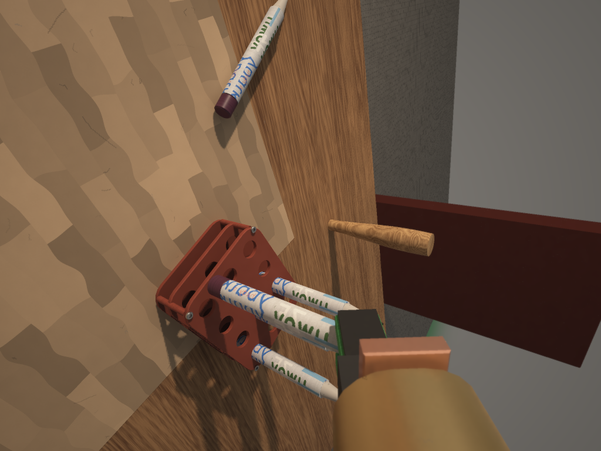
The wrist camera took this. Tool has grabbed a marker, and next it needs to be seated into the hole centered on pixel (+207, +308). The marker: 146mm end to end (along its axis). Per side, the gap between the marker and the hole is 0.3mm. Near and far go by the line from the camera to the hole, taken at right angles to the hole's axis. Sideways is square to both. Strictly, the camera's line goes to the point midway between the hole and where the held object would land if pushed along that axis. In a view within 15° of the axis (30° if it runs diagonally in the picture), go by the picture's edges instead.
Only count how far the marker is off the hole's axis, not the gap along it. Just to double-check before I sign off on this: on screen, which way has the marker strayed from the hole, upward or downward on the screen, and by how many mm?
Upward, 17 mm

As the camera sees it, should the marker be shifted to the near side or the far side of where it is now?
the far side
